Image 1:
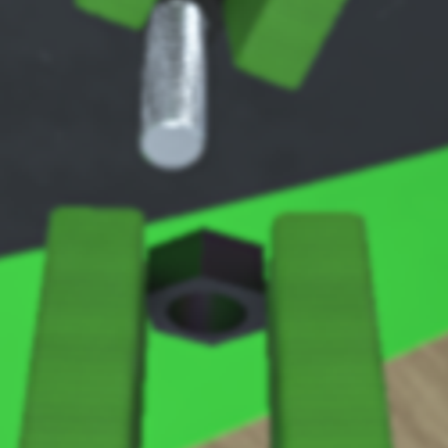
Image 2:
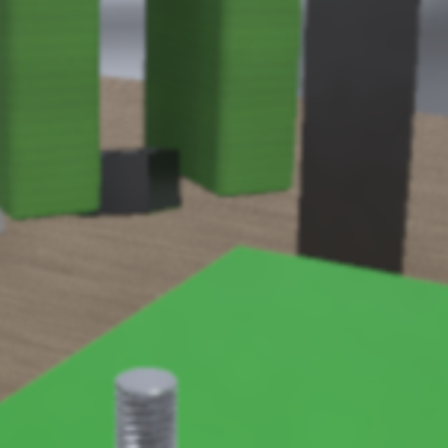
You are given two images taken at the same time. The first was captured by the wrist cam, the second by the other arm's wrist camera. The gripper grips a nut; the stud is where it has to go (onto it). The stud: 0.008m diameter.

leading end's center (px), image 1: [208, 262]
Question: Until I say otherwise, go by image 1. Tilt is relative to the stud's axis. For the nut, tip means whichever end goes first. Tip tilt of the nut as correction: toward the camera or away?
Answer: As correction, the tip should be tilted 9° away from the camera.
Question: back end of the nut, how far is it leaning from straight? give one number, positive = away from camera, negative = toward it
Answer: +9°
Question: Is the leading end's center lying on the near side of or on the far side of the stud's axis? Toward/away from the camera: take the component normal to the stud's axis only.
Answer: near side
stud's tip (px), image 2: [146, 379]
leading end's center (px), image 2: [117, 211]
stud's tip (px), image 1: [171, 145]
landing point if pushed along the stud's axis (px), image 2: [118, 394]
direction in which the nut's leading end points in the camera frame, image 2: [0.04, 0.99, 0.14]
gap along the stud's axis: 22.7 mm
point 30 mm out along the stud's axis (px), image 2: [146, 140]
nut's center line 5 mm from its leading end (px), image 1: [207, 300]
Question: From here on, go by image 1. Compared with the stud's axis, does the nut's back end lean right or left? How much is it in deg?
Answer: left, 1°
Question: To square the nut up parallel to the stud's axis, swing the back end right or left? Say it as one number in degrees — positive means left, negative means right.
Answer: -1
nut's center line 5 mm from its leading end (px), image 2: [115, 167]
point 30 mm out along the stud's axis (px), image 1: [163, 327]
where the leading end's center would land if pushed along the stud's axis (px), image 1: [210, 129]
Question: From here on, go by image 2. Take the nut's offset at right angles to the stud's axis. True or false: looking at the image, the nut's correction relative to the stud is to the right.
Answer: True
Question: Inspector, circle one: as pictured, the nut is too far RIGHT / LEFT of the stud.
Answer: Left
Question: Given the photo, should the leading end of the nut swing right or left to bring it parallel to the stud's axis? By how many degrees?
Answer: left, 2°
